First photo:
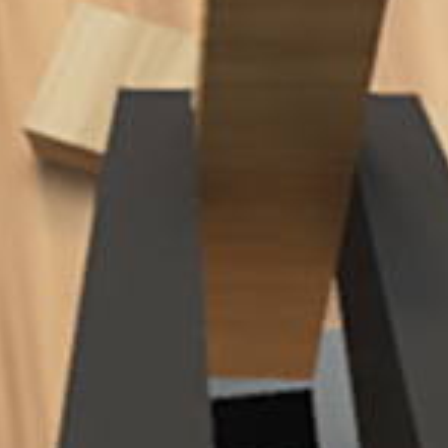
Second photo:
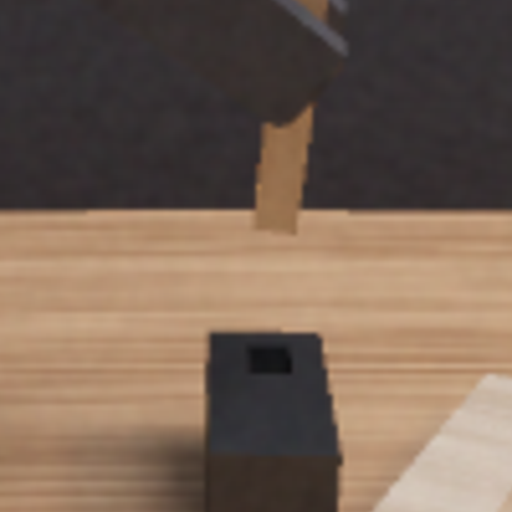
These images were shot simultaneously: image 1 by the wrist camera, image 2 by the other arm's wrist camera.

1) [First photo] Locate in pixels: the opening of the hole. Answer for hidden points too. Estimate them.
x=256, y=428
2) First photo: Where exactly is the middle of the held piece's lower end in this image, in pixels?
x=246, y=343
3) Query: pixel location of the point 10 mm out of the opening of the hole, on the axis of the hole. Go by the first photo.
x=248, y=400
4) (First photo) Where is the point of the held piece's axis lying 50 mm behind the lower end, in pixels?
x=280, y=81
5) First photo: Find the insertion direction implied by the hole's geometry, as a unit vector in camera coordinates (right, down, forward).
[0.18, 0.48, 0.86]
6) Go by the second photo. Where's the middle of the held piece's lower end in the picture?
x=275, y=215
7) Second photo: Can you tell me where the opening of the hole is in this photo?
x=269, y=359
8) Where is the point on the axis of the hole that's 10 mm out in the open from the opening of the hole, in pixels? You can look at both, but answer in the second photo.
x=271, y=308
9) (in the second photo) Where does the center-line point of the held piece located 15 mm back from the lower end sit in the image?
x=285, y=137
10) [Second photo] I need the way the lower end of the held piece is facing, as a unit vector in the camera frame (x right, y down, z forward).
[-0.02, 0.79, 0.62]
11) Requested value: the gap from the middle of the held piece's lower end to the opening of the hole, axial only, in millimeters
28.1 mm
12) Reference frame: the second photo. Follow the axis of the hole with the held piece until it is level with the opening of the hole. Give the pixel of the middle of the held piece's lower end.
x=269, y=363
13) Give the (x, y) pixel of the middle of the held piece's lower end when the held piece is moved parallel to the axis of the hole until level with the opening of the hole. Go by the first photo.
x=272, y=427
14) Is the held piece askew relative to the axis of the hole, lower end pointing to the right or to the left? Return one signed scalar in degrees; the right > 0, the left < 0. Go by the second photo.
-5
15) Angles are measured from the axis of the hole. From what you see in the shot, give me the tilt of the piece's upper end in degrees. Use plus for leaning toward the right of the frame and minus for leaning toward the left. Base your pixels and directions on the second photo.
5°
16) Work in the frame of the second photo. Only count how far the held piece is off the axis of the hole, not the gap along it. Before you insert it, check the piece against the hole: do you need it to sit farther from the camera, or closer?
Farther
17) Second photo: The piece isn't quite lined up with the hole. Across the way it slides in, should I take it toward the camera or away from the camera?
away
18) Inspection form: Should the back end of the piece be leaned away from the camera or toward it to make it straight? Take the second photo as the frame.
The back end should be leaned 9° away from the camera.
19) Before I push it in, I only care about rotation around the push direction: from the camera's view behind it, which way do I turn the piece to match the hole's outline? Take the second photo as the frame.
Counterclockwise
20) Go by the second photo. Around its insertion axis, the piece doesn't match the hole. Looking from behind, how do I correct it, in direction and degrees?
Counter-clockwise by 5°
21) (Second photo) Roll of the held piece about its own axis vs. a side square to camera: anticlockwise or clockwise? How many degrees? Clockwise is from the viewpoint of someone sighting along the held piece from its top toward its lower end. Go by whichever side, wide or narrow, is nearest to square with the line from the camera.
Unclear from this view: somewhere between 4° clockwise and 30° anticlockwise. I'd look again from closer, or from another side.
